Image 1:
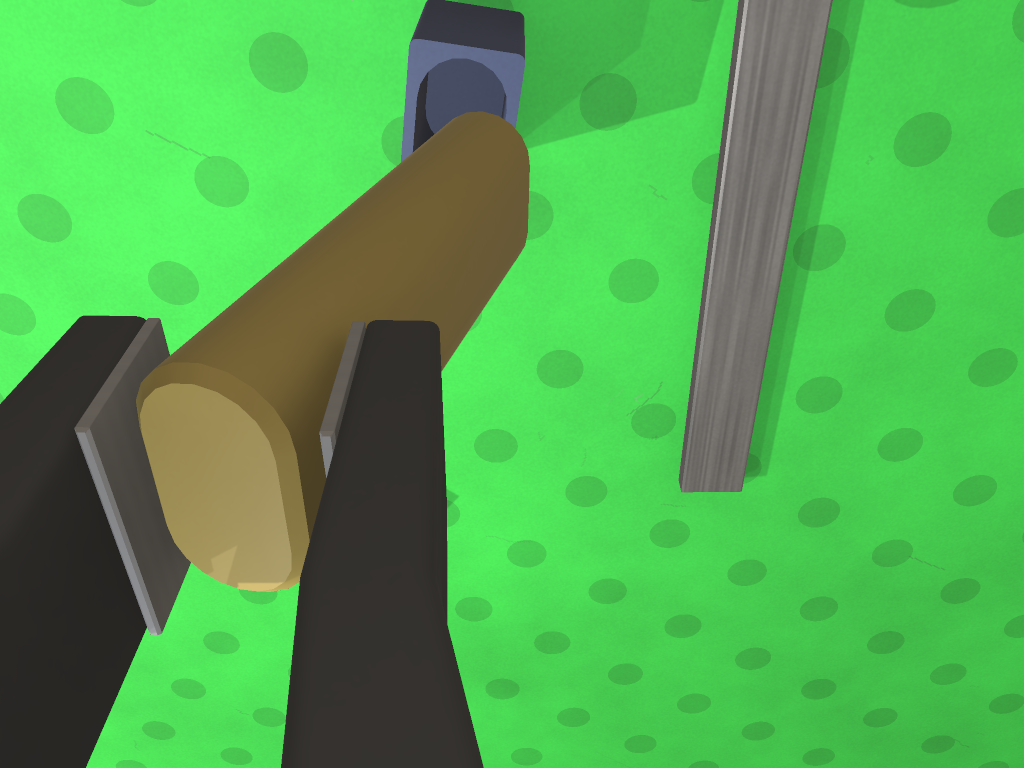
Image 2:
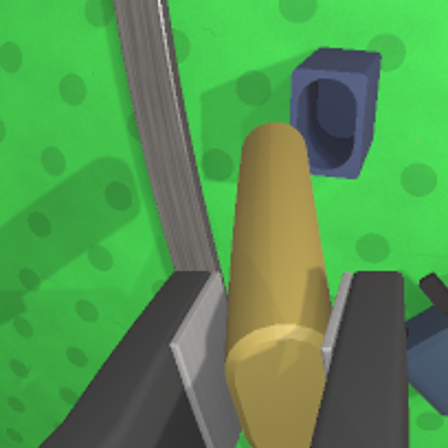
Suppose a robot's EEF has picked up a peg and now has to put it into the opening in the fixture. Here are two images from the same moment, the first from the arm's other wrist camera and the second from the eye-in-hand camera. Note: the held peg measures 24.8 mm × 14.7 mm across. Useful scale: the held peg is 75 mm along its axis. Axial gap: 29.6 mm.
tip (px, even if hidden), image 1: (484, 191)
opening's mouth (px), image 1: (458, 132)
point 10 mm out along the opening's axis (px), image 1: (455, 152)
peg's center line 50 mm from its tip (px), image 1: (344, 352)
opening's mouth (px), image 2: (325, 125)
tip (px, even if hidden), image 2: (276, 171)
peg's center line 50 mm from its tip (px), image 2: (282, 296)
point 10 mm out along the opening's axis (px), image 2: (318, 136)
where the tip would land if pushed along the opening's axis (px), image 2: (305, 130)
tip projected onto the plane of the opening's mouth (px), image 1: (490, 125)
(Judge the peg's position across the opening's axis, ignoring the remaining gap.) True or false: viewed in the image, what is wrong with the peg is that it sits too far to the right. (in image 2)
False
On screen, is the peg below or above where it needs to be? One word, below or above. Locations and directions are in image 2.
below
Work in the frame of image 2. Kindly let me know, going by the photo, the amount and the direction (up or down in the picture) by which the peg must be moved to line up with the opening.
Up, 1 mm
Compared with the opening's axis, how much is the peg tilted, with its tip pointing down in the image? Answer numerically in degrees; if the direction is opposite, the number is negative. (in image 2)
-2.5
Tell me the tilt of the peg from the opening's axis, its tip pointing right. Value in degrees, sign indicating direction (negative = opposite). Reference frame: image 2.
-15.6
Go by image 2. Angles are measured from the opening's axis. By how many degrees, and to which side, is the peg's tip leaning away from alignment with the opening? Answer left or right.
15.6 degrees, left
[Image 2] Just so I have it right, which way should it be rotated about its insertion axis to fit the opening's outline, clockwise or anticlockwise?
Clockwise
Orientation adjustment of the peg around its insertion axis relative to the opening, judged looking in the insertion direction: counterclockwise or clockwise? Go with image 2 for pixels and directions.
clockwise
